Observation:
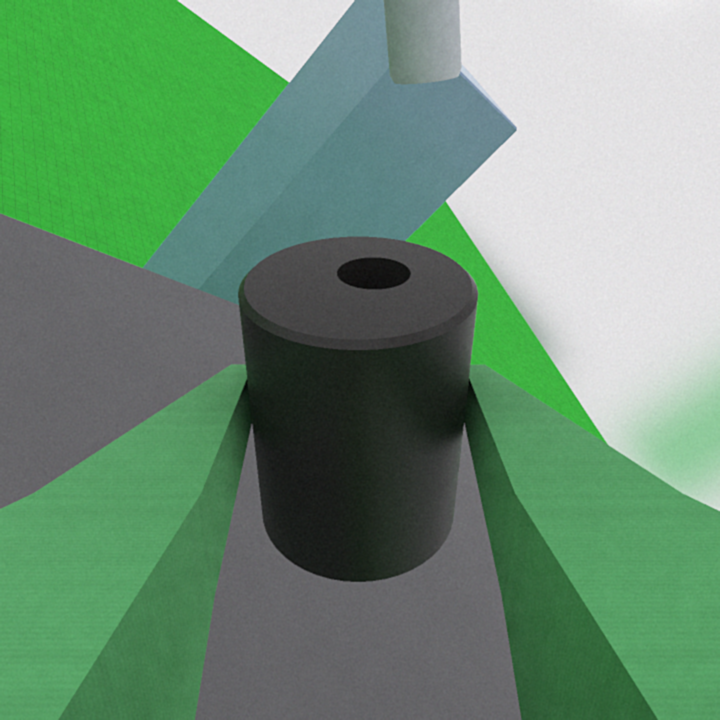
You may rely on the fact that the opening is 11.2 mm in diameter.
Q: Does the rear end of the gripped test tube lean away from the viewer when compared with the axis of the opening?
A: yes

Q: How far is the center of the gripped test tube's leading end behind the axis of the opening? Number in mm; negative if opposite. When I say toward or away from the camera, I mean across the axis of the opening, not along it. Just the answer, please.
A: 4.8

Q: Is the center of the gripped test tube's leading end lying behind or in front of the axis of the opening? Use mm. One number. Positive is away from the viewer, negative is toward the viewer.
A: 4.8

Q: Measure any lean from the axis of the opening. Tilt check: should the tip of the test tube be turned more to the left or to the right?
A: left

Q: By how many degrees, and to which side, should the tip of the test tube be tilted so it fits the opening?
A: 6.7° to the left

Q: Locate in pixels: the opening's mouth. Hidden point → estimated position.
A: (373, 272)

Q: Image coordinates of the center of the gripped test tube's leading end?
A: (426, 79)

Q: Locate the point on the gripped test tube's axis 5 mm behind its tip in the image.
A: (423, 38)

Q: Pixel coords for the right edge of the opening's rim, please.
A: (410, 273)

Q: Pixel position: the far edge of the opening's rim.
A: (375, 257)

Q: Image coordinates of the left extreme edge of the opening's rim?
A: (336, 271)

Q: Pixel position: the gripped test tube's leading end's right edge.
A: (458, 75)

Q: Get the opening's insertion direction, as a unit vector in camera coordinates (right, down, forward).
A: [0.00, 0.84, 0.54]

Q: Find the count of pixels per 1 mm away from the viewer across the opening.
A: 2.9

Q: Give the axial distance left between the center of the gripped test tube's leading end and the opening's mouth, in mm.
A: 26.6 mm

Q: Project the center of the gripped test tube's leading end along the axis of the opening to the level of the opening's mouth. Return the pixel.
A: (416, 260)

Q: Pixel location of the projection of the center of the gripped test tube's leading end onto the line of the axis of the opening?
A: (376, 85)
